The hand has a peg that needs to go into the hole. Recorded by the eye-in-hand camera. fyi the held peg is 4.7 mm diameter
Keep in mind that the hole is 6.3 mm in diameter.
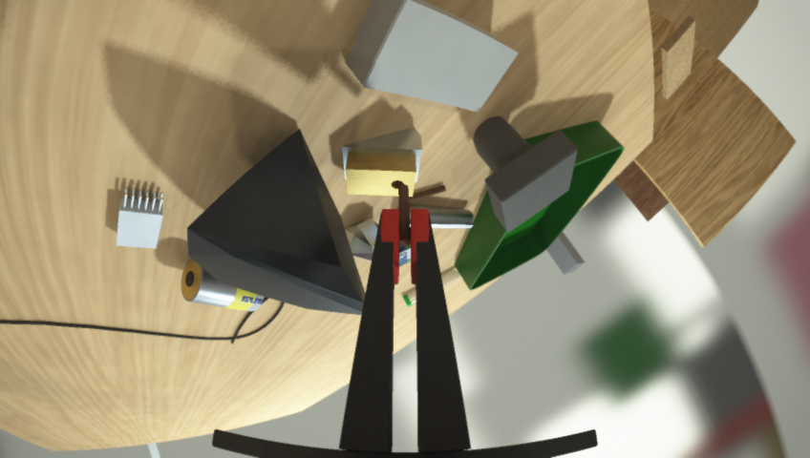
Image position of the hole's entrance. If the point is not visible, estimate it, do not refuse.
[397, 184]
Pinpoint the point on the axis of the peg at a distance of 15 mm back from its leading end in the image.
[404, 213]
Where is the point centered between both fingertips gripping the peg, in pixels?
[404, 221]
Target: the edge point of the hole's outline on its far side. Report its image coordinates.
[397, 188]
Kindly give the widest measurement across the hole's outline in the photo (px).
13
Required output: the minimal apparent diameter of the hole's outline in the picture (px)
8
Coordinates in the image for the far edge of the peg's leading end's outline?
[403, 190]
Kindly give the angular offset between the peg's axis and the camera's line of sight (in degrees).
48.6
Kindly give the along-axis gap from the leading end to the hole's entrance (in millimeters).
9.9
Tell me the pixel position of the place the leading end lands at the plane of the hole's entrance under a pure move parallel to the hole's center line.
[403, 171]
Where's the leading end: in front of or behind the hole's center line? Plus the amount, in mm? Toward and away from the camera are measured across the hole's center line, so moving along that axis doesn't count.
9.6 mm in front
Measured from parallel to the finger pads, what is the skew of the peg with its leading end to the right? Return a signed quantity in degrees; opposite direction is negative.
-1.7
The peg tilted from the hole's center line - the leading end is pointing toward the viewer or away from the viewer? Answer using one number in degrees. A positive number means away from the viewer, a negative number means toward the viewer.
1.5
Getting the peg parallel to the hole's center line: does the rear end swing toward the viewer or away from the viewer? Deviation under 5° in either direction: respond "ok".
ok
